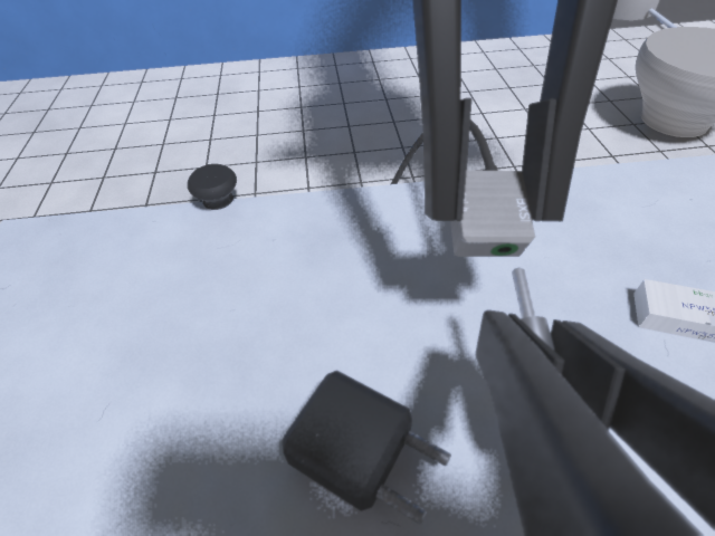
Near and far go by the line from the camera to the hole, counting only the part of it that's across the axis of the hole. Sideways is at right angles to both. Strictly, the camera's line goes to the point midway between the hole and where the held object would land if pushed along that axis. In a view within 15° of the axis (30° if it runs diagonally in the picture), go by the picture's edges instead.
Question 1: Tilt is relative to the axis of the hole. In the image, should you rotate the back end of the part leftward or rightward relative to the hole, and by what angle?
Leftward, 2°
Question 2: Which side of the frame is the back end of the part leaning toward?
Right
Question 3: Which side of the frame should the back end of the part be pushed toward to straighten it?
Left
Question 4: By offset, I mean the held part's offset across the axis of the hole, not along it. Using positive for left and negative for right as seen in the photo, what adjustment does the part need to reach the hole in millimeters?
+2.9 mm
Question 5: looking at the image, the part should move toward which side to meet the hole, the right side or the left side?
the left side
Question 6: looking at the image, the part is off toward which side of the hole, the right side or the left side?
the right side
